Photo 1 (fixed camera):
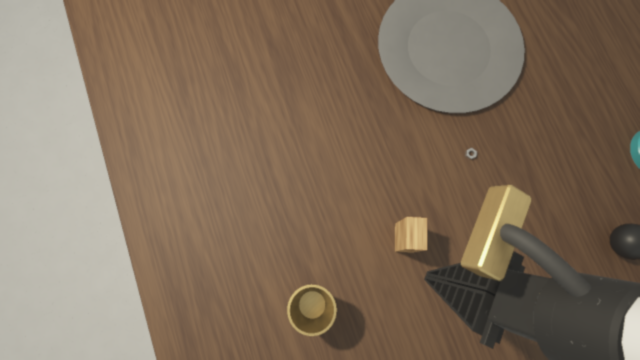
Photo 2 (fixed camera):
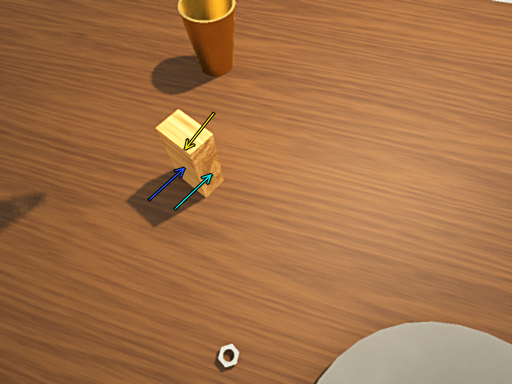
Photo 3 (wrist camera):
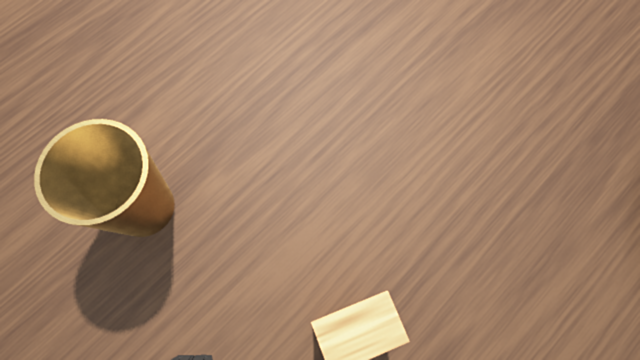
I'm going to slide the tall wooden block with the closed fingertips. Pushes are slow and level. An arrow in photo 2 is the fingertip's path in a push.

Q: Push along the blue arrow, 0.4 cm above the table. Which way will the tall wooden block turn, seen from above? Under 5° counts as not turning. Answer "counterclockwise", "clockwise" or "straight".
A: clockwise

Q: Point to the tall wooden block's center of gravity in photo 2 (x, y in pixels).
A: [193, 157]
